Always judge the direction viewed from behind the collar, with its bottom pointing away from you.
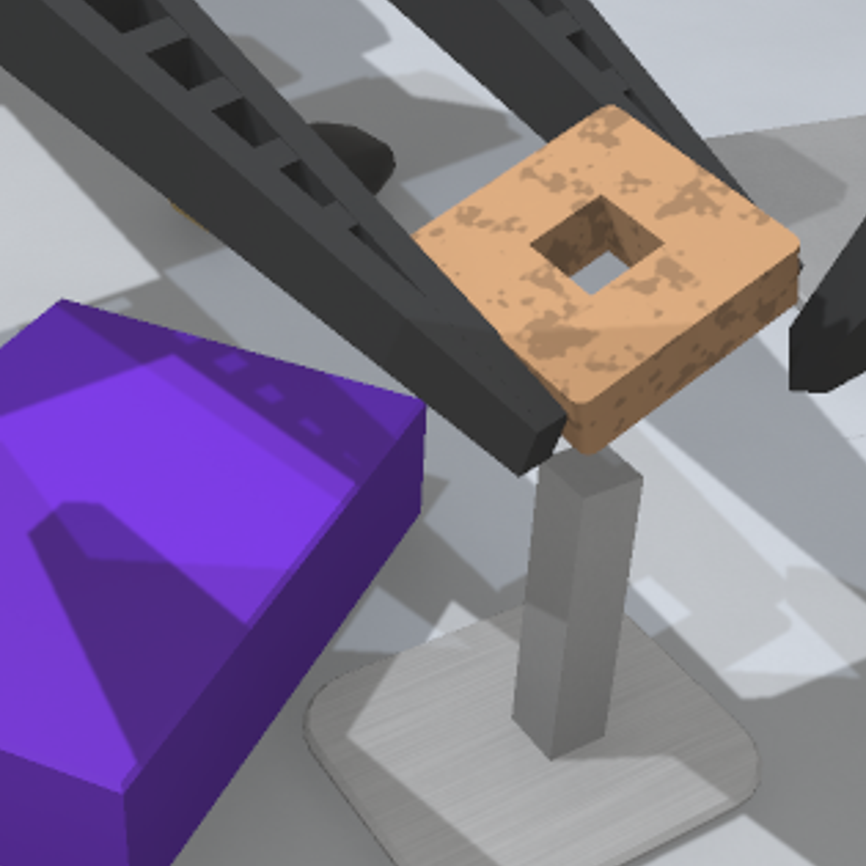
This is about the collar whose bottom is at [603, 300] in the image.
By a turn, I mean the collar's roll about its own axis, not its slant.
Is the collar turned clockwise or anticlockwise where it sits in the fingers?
clockwise
